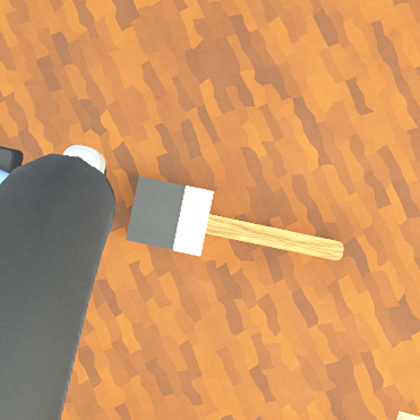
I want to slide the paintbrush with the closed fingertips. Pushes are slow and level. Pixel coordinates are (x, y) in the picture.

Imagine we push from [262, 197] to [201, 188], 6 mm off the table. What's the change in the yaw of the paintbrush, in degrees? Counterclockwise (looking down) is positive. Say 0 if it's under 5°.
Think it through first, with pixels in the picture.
In the picture, it goes mostly left.
The center of mass is at [208, 223].
The push's line passes above the center of mass.
Pushing left, above the center of mass, turns it counterclockwise.
Answer: 9
